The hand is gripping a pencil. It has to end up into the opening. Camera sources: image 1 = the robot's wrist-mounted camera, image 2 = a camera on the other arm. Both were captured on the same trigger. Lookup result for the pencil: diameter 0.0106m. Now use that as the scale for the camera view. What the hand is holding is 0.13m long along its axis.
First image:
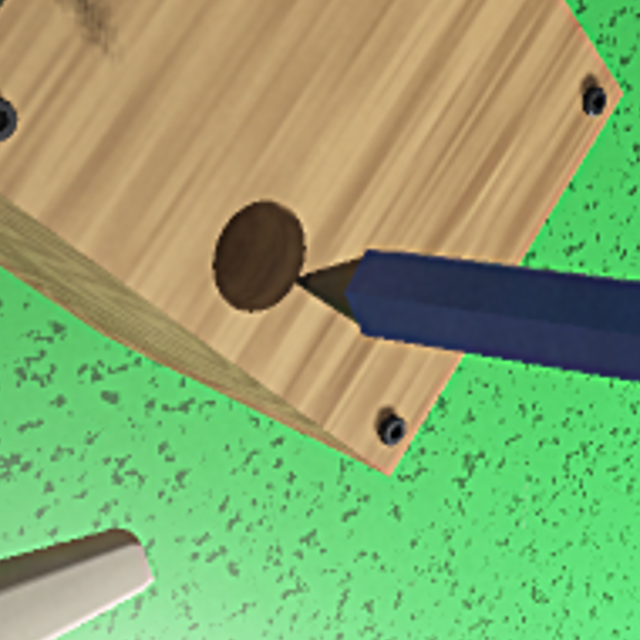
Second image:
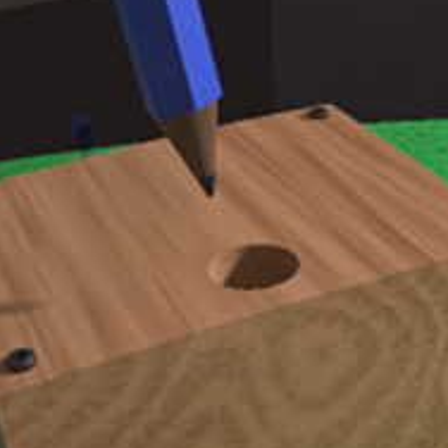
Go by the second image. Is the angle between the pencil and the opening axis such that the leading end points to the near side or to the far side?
near side
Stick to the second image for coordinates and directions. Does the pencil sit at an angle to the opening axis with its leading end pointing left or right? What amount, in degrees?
11 degrees right
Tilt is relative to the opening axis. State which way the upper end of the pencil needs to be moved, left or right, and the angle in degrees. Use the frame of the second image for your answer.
Right, 11 degrees
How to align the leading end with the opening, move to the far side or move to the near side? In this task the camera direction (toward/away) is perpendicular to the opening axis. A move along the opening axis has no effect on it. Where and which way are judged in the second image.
far side
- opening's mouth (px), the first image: (260, 257)
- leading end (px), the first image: (299, 281)
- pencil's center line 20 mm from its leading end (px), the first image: (421, 298)
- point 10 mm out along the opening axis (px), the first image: (316, 280)
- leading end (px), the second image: (211, 195)
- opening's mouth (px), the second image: (253, 266)
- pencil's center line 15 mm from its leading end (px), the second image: (182, 97)
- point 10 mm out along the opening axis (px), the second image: (250, 207)
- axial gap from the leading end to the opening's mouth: 15 mm
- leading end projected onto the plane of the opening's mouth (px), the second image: (218, 285)
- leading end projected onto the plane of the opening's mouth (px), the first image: (214, 244)
